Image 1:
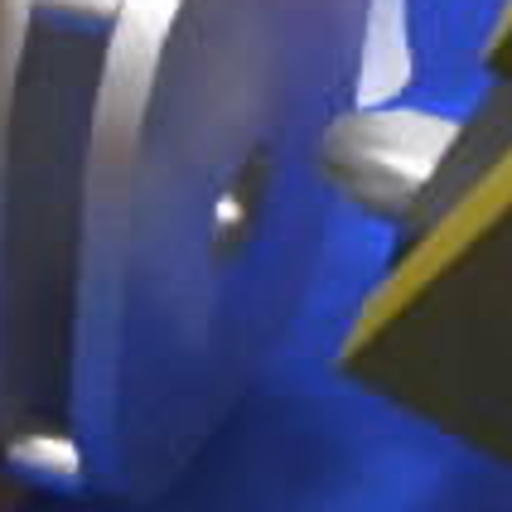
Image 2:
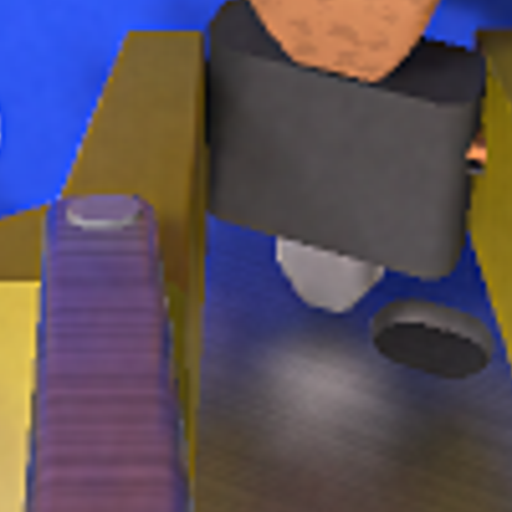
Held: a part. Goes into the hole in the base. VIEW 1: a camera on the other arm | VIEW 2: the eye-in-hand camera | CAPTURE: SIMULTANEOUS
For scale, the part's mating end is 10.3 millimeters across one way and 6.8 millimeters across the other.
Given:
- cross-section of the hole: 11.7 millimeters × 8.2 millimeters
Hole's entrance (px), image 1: [241, 206]
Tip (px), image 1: [328, 142]
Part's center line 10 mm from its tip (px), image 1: [449, 182]
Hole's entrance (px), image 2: [431, 337]
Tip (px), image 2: [327, 294]
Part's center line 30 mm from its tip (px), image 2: [347, 39]
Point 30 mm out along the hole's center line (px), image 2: [454, 104]
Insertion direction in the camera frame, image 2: [0.01, 0.76, 0.65]
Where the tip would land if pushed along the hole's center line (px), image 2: [326, 315]
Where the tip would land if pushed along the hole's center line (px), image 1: [291, 133]

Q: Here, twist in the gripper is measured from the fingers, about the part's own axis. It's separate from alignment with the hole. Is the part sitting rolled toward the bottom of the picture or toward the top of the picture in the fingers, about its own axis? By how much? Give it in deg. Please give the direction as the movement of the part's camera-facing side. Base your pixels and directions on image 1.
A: Up, 21°

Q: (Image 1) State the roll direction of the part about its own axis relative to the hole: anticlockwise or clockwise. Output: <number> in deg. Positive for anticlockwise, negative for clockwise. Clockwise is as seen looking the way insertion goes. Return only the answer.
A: 2

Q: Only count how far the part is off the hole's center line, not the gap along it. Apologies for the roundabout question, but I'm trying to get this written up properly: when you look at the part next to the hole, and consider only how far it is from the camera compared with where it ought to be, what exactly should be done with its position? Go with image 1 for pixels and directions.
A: Move it closer to the camera

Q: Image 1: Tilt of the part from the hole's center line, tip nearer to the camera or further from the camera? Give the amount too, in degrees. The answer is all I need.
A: Nearer, 2°

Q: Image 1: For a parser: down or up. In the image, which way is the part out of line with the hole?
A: up

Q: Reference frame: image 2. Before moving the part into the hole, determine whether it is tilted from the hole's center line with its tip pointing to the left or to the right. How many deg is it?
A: Left, 1°
